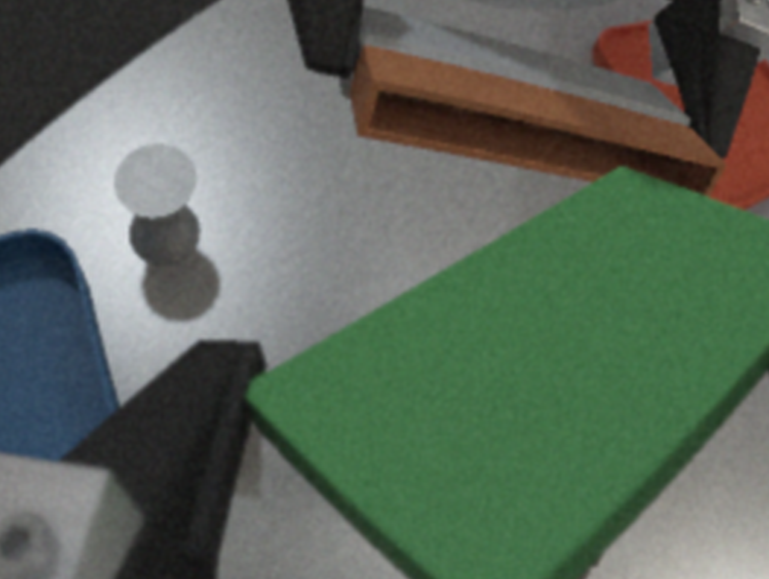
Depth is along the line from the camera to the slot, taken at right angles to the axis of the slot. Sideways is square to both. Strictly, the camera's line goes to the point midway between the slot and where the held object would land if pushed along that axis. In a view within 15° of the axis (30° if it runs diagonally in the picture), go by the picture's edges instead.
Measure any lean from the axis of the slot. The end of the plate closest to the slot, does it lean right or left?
It leans left.
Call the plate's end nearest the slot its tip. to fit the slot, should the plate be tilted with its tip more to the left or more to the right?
right
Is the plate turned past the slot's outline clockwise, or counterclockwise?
counterclockwise
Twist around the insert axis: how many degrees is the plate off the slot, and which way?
21°, counterclockwise
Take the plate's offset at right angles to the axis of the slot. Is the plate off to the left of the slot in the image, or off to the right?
It's off to the left.
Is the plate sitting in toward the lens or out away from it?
in
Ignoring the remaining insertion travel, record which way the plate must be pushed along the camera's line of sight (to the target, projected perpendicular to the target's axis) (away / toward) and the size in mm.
Away, 11.3 mm
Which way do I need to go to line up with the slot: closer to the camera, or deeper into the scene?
Deeper into the scene.
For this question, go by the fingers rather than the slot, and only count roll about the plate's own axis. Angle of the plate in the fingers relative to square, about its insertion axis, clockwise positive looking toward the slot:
-4°
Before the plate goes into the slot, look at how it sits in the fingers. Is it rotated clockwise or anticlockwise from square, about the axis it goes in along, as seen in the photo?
It's rotated anticlockwise from square.
